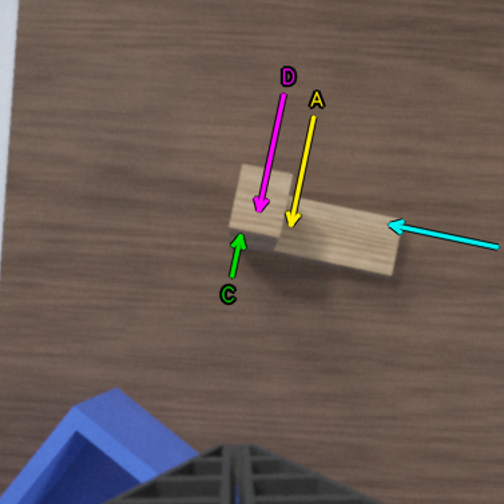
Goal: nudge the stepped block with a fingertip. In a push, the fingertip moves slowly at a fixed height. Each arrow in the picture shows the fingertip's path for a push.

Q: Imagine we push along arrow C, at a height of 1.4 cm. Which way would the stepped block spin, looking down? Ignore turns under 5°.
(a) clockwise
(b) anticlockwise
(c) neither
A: a
